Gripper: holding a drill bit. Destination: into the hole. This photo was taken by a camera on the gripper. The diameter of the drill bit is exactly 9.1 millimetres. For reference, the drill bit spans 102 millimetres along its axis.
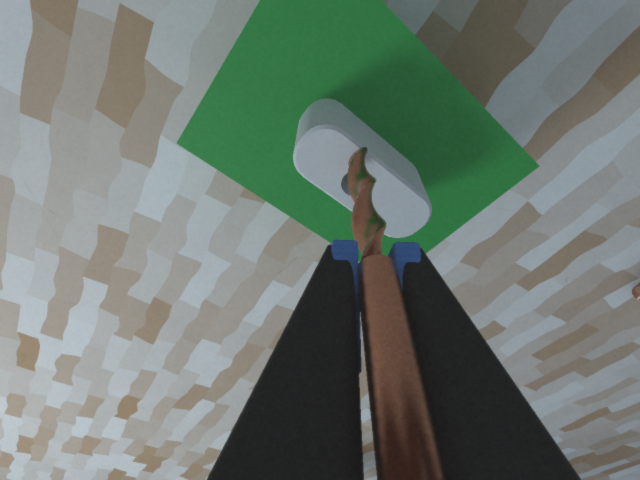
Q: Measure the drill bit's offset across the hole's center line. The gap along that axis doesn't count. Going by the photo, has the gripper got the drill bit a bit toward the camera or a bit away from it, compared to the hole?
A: A bit toward the camera, 11 mm.
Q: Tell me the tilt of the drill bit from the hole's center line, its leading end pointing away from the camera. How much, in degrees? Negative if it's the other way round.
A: -0.5
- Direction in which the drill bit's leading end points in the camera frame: [0.00, -0.62, 0.78]
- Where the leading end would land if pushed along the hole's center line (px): [357, 156]
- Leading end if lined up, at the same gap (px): [356, 183]
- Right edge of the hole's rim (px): [370, 181]
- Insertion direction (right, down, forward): [0.01, -0.61, 0.79]
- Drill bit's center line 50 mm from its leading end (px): [373, 249]
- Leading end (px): [357, 156]
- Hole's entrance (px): [356, 183]
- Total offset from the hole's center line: 11 mm
